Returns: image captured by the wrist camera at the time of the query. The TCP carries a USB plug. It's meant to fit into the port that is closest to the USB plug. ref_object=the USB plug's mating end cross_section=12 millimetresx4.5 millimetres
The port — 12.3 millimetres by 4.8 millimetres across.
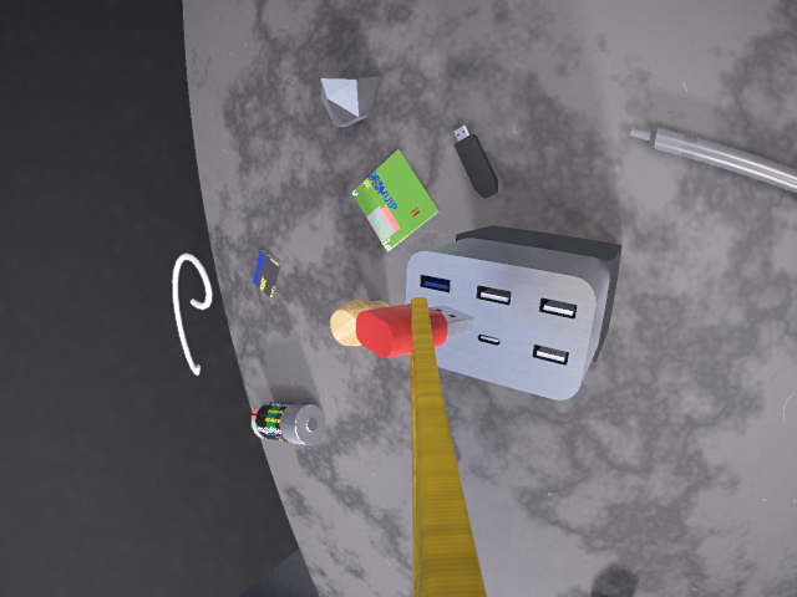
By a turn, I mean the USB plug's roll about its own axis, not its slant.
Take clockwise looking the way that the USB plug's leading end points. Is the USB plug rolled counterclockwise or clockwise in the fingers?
counterclockwise
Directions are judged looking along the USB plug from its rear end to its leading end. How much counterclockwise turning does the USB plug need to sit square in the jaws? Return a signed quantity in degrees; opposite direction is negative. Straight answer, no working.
-7
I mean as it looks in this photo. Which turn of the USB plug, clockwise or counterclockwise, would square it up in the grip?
clockwise
